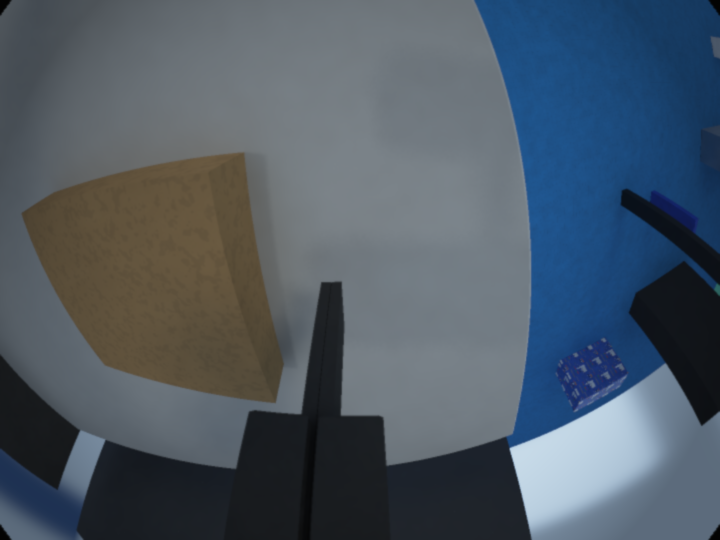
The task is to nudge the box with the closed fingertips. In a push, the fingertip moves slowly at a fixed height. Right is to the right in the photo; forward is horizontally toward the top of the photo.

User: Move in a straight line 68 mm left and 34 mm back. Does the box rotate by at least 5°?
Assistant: Yes.

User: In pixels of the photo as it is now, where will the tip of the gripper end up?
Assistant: (210, 349)

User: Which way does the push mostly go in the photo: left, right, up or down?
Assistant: left

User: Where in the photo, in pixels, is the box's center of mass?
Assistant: (138, 296)
